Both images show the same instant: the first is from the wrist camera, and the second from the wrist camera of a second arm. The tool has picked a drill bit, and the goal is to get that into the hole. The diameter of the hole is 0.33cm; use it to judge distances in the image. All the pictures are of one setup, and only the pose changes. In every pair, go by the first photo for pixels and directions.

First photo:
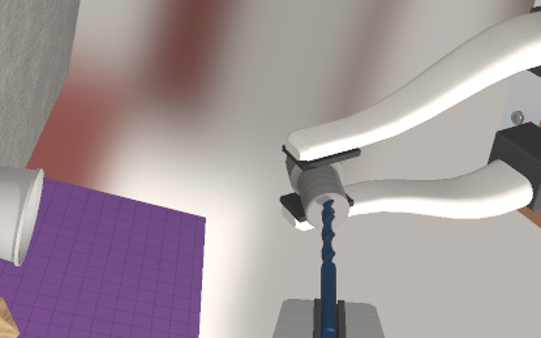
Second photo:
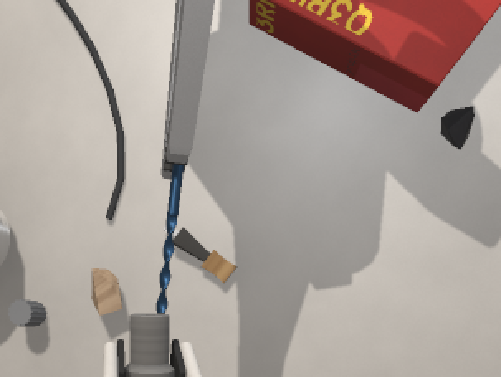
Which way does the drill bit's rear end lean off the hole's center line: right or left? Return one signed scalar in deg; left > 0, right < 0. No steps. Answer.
8
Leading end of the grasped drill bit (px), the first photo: (328,203)
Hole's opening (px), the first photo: (327,212)
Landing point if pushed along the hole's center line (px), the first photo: (328,202)
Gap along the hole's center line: 0.04 cm

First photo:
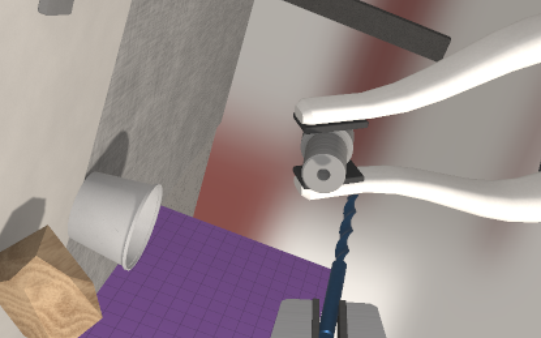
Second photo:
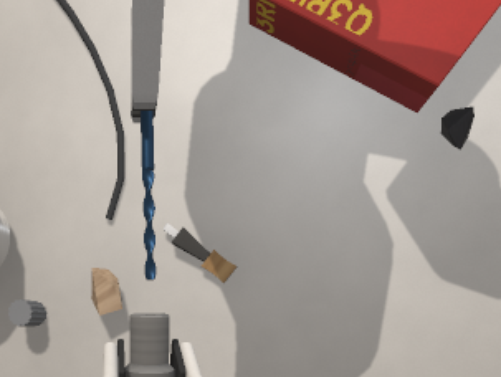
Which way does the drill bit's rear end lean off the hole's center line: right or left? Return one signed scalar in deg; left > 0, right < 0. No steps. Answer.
4
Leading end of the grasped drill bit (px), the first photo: (352,196)
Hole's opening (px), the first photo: (323,174)
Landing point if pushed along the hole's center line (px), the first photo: (353,178)
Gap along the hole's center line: 0.91 cm

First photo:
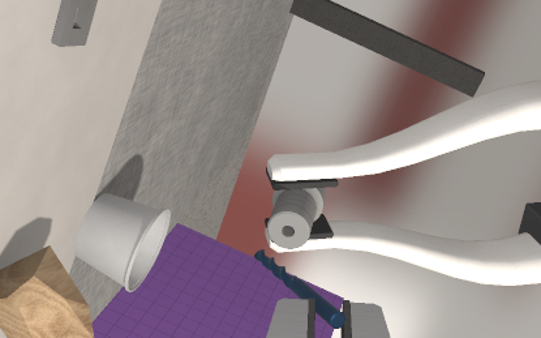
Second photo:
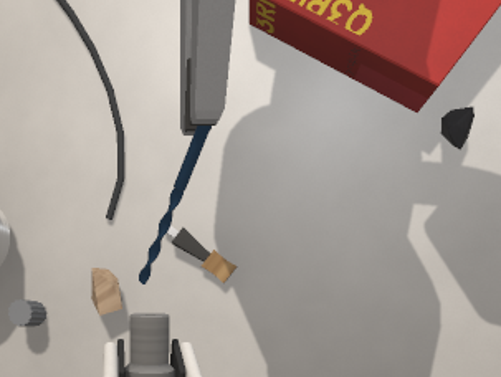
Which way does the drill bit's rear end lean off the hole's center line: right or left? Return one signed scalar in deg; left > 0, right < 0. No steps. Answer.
-22
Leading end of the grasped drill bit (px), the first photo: (259,253)
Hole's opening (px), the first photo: (288,231)
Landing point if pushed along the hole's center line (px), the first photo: (266,235)
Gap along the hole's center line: 0.87 cm
